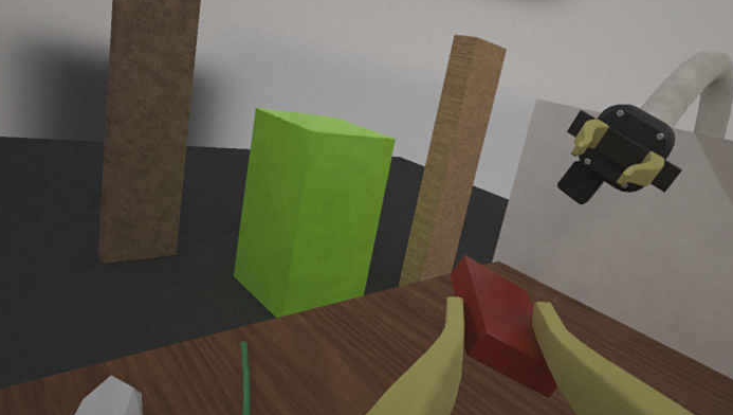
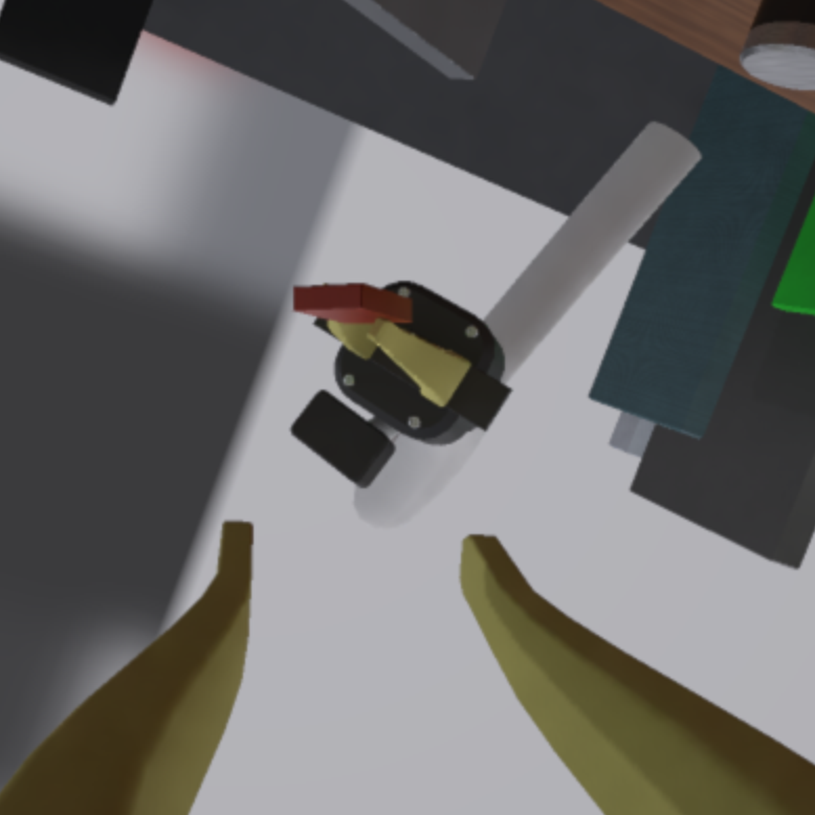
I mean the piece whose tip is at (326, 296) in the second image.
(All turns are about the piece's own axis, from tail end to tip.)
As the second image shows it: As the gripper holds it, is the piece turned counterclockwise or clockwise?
counterclockwise

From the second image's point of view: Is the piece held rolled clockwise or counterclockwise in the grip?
counterclockwise

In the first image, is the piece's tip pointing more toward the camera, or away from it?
away
